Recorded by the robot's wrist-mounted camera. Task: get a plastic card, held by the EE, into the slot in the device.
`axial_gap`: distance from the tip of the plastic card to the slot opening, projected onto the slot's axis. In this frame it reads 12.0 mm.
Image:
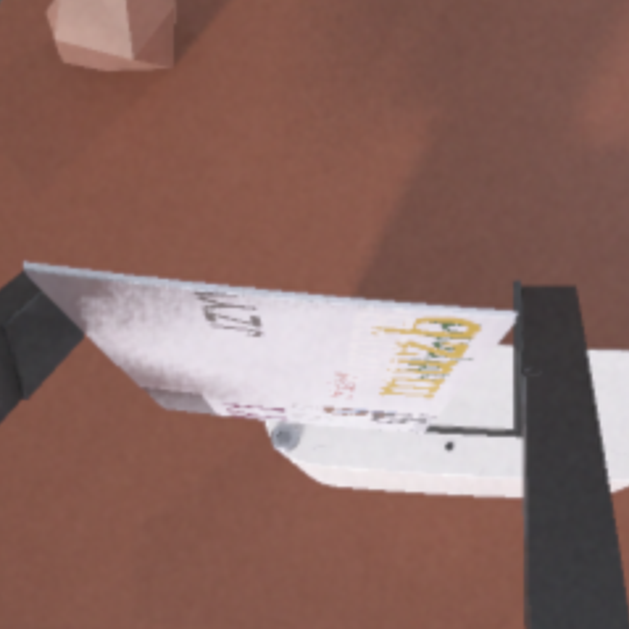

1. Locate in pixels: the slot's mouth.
(450, 429)
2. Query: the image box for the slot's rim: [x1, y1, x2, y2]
[326, 416, 573, 439]
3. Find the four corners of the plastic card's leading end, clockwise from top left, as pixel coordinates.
(171, 405), (416, 428), (416, 432), (170, 409)
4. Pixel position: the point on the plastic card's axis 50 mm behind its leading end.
(279, 368)
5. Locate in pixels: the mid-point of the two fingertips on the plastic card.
(279, 313)
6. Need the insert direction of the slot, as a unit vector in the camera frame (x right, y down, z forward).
[-0.07, 0.44, 0.90]
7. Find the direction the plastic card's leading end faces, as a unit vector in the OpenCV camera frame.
[-0.18, 0.42, 0.89]
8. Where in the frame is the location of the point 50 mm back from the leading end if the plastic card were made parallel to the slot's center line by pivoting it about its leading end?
(242, 360)
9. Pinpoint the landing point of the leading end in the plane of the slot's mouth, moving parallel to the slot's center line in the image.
(300, 429)
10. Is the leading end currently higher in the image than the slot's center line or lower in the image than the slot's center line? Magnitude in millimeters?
Lower, 1.2 mm
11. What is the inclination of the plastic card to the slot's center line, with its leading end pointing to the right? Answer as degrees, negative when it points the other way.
-6
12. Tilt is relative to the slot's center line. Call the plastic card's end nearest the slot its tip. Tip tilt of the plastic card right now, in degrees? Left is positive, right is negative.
+6°
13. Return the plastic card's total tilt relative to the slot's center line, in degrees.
6°
